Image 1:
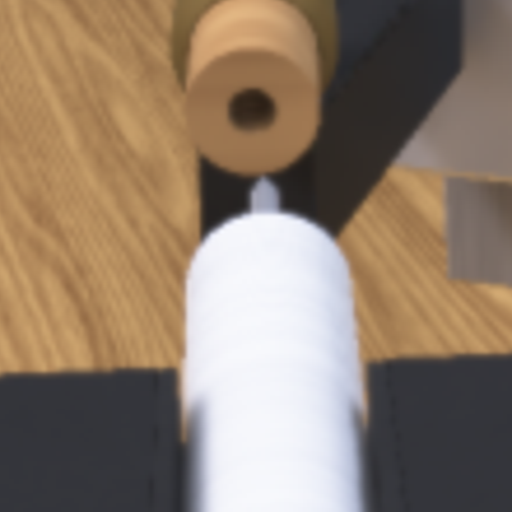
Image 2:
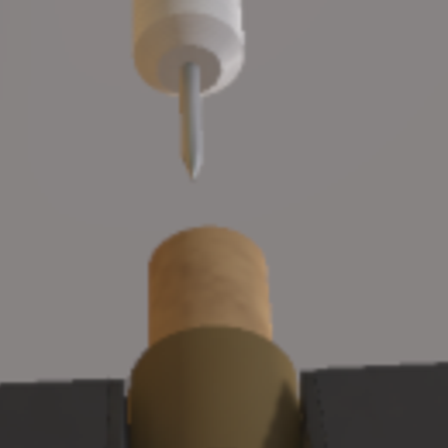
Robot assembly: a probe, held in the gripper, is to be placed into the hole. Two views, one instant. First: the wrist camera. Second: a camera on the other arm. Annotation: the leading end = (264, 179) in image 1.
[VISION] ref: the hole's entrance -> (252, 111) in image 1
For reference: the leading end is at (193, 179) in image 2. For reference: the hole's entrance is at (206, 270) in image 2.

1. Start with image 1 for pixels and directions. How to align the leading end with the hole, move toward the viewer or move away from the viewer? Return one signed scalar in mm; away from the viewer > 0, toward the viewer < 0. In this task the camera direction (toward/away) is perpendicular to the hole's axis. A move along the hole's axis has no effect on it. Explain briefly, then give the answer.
Image 1: leading end at (264, 179), hole at (252, 111)
Image 2: leading end at (193, 179), hole at (206, 270)
Let g be the gap along the axis, d the offset away from image 1's camera, and s the offset to the right in image 1
s ≈ 0.9 mm
In image 1 it looks 4.3 mm out along the axis: 0.39 g + 0.92 d - 0.01 s = 4.3
In image 2 it looks 7.3 mm out along the axis: 0.7 g - 0.04 d + 0.72 s = 7.3
Solving: g = 9.5 mm, d = 0.6 mm
Final answer: -0.6
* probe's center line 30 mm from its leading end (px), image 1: (274, 410)
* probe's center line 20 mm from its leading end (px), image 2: (187, 25)
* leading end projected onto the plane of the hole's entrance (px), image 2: (197, 262)
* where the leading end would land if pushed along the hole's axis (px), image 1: (264, 121)
